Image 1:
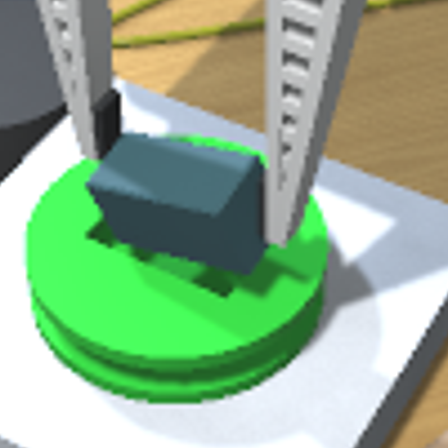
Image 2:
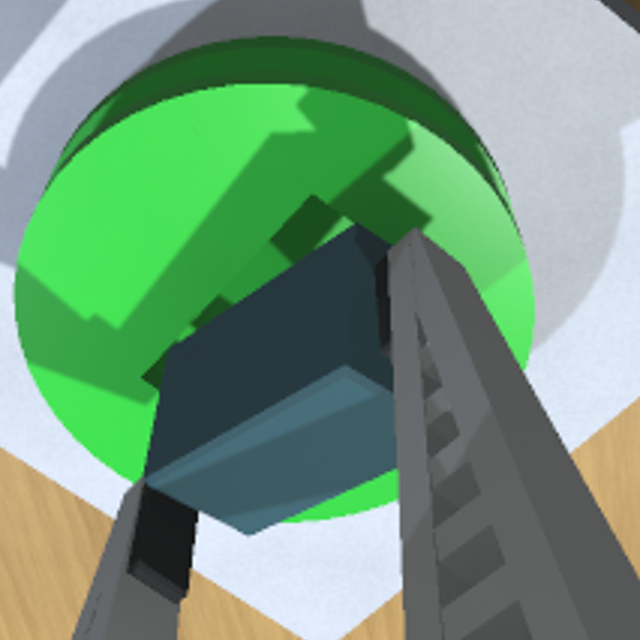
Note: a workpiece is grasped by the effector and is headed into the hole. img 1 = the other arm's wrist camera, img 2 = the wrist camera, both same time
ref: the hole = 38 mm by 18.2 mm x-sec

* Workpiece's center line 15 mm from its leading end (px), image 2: (297, 418)
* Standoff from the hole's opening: 6.8 mm
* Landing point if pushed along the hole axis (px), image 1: (203, 252)

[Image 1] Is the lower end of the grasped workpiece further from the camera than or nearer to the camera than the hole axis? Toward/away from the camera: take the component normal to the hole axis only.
Nearer

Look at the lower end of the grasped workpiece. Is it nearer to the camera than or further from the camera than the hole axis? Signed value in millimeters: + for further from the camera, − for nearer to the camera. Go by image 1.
-3.7

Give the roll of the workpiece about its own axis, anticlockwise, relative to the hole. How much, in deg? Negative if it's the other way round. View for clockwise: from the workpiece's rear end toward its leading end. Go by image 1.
-3

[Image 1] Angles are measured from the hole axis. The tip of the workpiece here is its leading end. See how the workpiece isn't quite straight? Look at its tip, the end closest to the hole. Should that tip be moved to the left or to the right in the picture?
Left

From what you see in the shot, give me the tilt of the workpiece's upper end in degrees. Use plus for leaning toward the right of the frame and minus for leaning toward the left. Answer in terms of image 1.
-20°
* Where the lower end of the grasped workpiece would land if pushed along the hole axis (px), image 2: (308, 289)
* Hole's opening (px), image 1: (174, 241)
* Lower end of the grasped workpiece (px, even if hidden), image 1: (203, 232)
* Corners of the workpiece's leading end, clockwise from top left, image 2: (176, 345), (357, 223), (455, 287), (267, 396)
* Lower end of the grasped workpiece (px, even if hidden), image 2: (307, 318)
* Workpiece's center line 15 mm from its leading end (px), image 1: (179, 188)
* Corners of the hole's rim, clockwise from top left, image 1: (126, 188), (266, 246), (227, 298), (83, 236)
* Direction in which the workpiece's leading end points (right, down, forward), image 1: [0.34, 0.72, 0.61]
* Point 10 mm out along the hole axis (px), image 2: (272, 370)
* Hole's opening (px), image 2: (274, 327)

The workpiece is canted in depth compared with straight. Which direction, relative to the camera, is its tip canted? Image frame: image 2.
Toward the camera

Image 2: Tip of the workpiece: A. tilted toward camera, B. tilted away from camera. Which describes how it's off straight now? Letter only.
A

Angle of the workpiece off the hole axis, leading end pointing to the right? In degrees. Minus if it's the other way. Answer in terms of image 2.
3

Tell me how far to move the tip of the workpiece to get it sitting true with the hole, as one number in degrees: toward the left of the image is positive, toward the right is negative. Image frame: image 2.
3°
